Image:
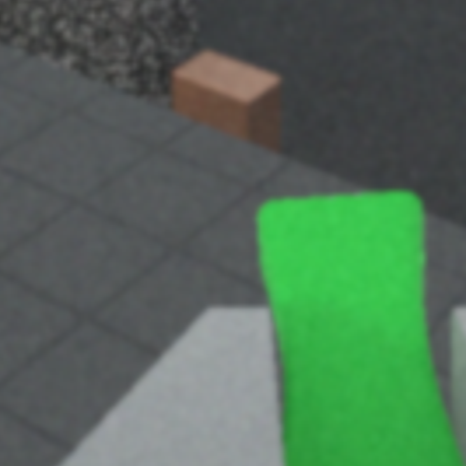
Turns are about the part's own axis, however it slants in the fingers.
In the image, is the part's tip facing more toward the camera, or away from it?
Away
